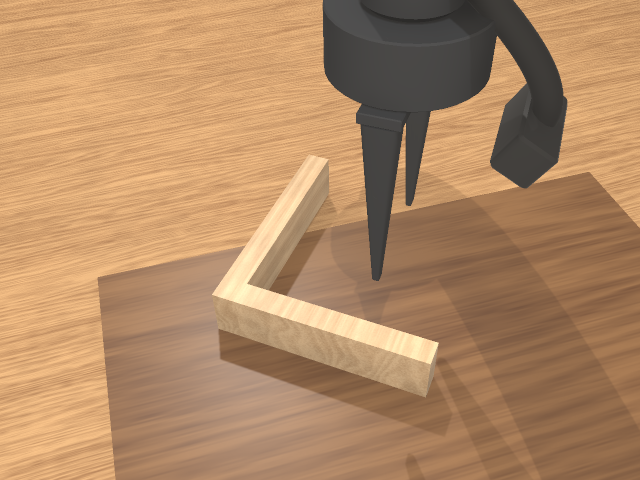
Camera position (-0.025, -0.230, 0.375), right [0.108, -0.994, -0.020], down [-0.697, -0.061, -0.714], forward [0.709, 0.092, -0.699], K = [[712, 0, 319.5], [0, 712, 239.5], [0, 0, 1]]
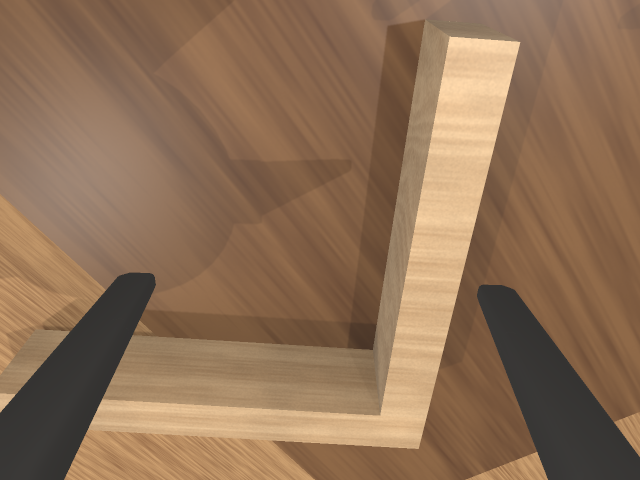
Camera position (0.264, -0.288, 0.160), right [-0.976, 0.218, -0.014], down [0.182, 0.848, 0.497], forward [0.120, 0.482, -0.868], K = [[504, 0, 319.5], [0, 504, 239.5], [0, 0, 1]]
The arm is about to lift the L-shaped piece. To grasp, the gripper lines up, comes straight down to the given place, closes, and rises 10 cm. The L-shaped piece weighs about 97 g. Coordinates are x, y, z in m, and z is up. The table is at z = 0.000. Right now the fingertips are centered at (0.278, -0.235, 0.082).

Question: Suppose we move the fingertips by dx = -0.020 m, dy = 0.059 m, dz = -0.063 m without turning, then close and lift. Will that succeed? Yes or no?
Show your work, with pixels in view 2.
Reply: Open fingertips: (324, 305) and (499, 311)
Their height above the table: 0.019 m
Way in: clear.
The fingers overlap it by 0.015 m from their tips.
Width at the pads: 0.016 m
Once gripped, the pads press on it head-on.
Weight: about 97 g
Center of mass: (302, 327), 0.040 m horizontally from the middle of where it's gripped
The pads can hold that.
Answer: Yes

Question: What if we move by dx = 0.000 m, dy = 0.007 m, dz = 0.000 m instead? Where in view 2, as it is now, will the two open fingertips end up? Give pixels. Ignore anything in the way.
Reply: (168, 308) and (479, 318)

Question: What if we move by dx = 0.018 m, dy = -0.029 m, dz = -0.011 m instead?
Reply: (21, 138) and (351, 150)
